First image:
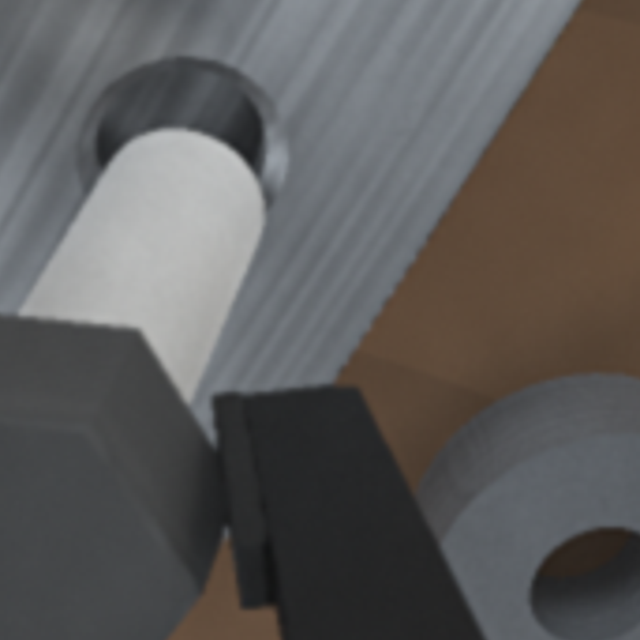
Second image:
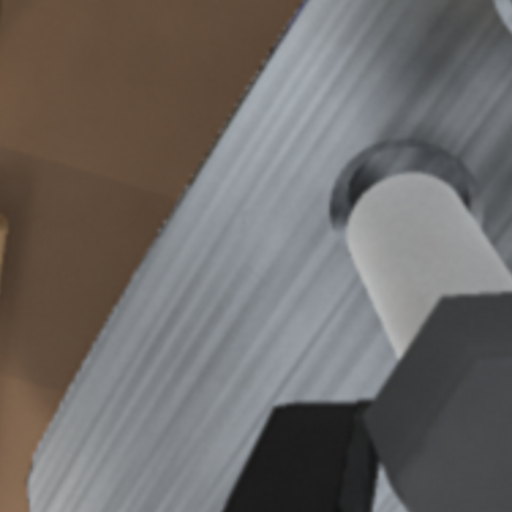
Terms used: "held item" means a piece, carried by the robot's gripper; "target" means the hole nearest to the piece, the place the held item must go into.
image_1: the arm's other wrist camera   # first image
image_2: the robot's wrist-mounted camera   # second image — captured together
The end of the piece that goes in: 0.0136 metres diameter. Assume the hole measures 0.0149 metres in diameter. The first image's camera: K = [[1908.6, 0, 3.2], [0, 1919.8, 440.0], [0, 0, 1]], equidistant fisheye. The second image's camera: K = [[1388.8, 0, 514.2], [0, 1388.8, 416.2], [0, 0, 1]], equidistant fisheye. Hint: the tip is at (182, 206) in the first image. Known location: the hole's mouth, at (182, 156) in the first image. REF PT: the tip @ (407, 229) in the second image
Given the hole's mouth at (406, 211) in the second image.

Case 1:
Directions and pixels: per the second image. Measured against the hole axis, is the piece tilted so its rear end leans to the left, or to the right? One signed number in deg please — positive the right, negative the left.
17
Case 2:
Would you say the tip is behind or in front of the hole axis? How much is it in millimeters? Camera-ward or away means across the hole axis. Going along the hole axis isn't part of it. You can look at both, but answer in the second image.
in front, 1.1 mm
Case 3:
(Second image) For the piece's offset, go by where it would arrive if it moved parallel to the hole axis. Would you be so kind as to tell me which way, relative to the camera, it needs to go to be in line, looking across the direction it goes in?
Away from the camera
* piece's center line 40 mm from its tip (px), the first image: (42, 478)
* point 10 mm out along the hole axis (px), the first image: (191, 206)
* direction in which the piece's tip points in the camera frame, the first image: [0.30, -0.53, 0.79]
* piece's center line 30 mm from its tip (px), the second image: (478, 357)
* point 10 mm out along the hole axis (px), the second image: (399, 247)
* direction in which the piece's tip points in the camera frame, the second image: [-0.29, -0.51, 0.81]
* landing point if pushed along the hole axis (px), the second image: (412, 203)
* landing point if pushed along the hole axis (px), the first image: (175, 168)
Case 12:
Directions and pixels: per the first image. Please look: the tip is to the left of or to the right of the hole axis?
left
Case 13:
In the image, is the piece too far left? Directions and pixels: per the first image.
Yes
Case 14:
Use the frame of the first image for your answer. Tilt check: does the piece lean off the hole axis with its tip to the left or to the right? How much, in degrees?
right, 17°
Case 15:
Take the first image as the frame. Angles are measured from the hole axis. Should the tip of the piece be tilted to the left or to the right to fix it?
The tip should be tilted to the left.
